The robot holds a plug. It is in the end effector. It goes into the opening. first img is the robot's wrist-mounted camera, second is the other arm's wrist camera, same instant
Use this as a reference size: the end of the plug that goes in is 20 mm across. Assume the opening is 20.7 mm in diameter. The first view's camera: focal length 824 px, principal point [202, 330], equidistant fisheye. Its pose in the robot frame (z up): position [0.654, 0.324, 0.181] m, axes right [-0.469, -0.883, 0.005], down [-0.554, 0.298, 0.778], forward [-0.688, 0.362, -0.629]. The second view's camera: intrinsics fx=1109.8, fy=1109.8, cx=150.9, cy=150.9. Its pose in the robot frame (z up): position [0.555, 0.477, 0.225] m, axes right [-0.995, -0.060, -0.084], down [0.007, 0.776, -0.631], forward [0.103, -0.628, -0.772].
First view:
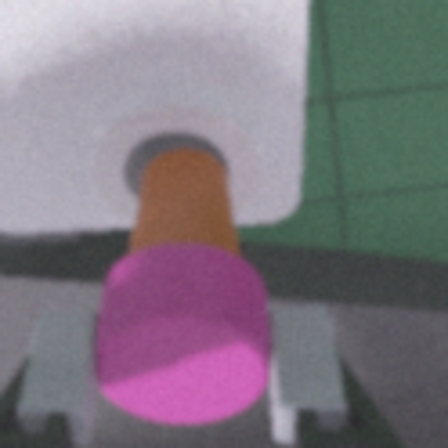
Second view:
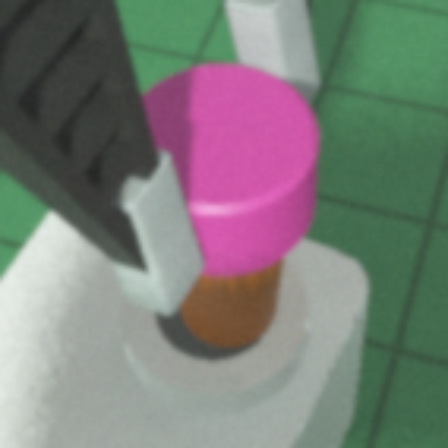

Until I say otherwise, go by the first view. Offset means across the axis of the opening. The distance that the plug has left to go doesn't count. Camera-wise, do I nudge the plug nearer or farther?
nearer
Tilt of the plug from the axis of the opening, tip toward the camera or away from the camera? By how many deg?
0°
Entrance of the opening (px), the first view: [176, 173]
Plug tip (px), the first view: [185, 182]
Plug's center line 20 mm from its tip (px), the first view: [184, 255]
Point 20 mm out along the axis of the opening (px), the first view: [174, 246]
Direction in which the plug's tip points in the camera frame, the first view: [0.00, -0.78, 0.63]
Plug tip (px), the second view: [228, 304]
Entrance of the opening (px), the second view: [213, 307]
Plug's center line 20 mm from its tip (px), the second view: [225, 239]
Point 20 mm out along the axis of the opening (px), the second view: [208, 242]
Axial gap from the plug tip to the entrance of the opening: 0.1 mm
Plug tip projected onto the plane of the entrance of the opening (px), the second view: [228, 304]
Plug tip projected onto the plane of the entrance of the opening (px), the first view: [185, 181]
